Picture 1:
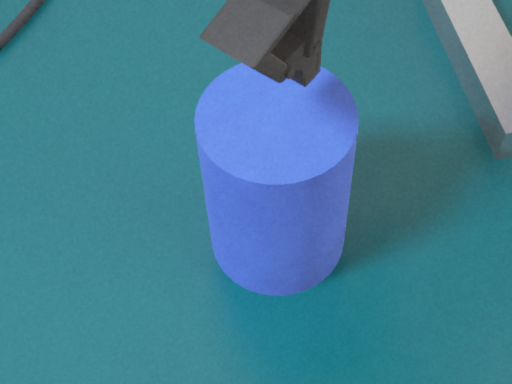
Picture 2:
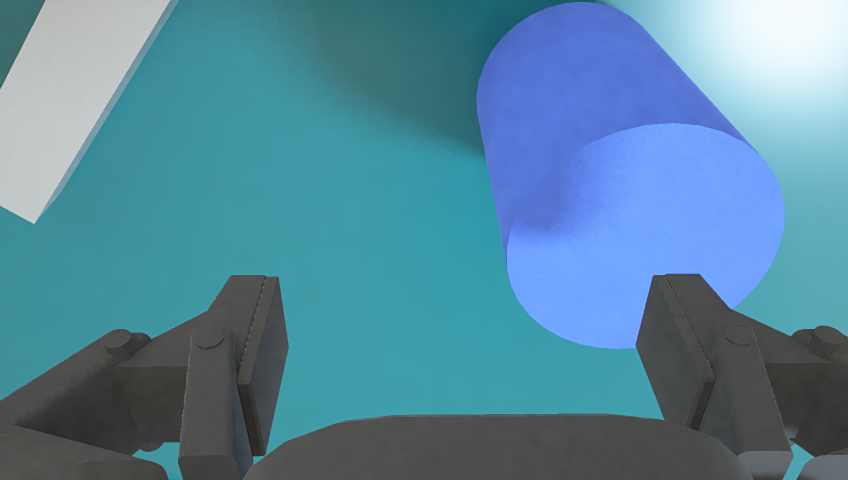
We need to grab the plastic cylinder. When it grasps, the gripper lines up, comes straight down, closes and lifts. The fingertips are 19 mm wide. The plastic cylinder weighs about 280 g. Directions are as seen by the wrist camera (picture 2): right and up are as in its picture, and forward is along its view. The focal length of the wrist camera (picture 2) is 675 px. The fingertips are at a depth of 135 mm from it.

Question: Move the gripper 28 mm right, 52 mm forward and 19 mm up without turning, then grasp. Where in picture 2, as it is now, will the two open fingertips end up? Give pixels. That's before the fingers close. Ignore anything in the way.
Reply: [425, 224] and [684, 223]

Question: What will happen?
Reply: A finger hits the plastic cylinder on the way in.

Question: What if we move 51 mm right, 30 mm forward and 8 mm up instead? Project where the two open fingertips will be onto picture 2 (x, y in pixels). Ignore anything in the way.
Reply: [517, 267] and [808, 266]

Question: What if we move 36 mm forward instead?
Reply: [313, 297] and [597, 295]
